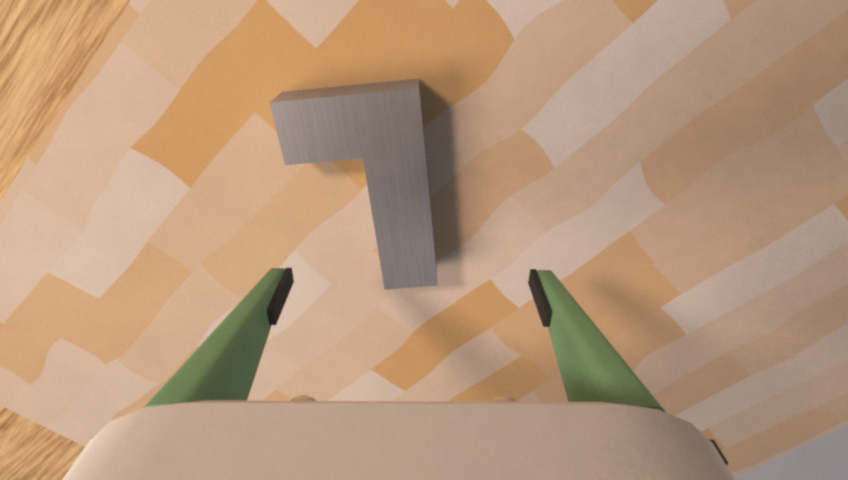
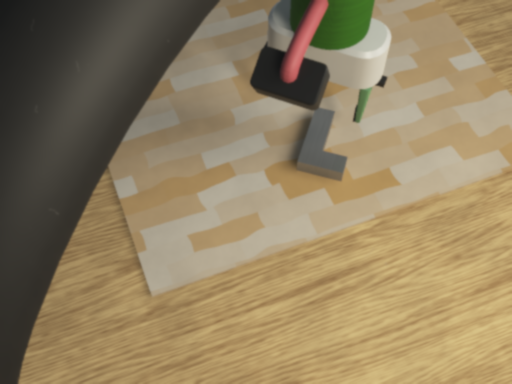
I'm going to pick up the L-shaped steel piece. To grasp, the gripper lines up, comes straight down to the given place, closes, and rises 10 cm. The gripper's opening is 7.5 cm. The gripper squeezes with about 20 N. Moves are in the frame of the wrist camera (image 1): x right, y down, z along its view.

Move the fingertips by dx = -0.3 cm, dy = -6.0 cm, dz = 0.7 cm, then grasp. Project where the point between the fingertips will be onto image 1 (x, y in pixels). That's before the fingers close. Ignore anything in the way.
[401, 92]

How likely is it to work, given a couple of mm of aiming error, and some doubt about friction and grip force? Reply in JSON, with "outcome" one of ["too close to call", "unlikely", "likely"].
{"outcome": "unlikely"}

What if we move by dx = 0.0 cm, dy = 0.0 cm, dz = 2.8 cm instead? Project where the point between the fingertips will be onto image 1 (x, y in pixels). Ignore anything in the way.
[413, 269]

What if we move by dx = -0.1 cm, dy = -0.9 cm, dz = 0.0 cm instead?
[408, 247]
